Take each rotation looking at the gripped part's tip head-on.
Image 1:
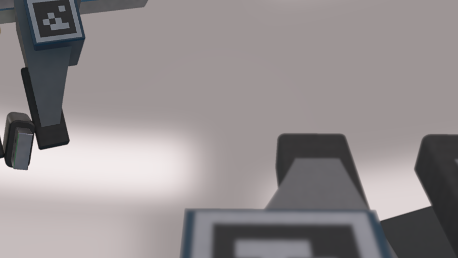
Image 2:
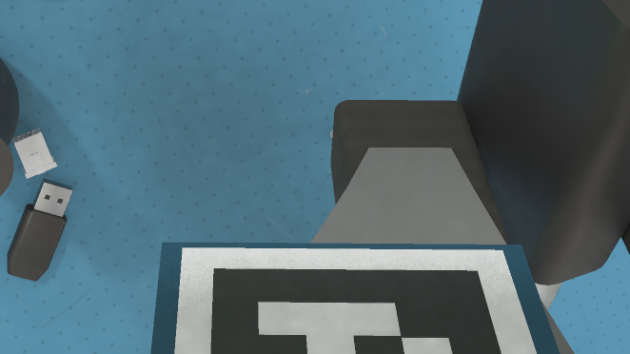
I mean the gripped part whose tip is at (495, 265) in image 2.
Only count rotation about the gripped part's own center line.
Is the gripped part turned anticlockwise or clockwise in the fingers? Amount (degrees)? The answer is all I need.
clockwise, 20°
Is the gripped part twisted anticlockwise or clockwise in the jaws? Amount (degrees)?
clockwise, 20°
